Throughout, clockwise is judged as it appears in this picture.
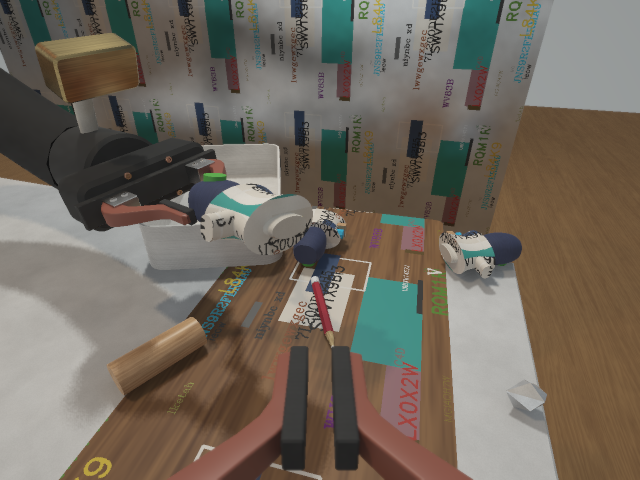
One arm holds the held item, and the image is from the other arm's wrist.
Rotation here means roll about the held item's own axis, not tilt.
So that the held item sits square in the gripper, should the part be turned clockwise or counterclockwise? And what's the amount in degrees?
17 degrees counterclockwise
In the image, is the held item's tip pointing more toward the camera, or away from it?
toward
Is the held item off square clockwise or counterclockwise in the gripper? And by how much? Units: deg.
17 degrees clockwise
